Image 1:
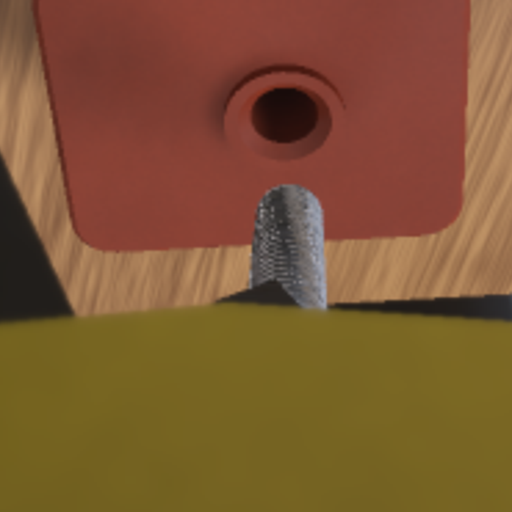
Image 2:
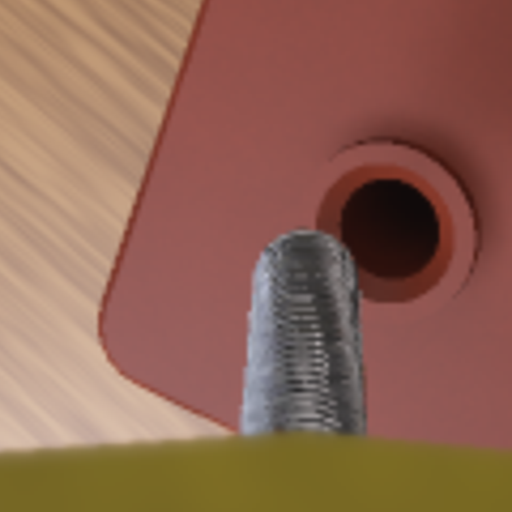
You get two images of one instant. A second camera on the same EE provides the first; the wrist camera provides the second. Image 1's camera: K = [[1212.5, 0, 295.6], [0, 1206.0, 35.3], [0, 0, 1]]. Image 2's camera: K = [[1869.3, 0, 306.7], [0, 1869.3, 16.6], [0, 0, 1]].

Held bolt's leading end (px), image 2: [306, 276]
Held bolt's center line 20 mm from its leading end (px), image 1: [286, 286]
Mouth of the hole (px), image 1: [284, 122]
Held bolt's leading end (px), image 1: [289, 213]
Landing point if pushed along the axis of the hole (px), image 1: [285, 134]
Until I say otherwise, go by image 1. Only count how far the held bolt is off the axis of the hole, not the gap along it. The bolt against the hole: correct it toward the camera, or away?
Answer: toward the camera
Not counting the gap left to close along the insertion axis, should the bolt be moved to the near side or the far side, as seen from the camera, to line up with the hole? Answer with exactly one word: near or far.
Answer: near
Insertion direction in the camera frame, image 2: [0.31, -0.14, 0.94]
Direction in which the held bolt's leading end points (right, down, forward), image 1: [0.01, -0.23, 0.97]
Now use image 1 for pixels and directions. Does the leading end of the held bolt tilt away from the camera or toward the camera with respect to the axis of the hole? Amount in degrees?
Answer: Away, 18°
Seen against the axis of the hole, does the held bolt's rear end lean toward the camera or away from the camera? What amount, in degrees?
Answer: Toward, 18°
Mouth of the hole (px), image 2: [384, 233]
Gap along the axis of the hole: 16.0 mm
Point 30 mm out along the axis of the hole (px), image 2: [267, 341]
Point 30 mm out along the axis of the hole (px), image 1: [291, 284]
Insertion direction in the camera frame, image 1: [-0.03, -0.52, 0.86]
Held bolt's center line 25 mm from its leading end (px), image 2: [304, 419]
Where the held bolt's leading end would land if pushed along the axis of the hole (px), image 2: [364, 225]
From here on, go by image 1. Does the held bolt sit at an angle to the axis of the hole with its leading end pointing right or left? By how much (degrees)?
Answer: Right, 2°
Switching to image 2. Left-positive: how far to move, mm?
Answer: -1.7 mm
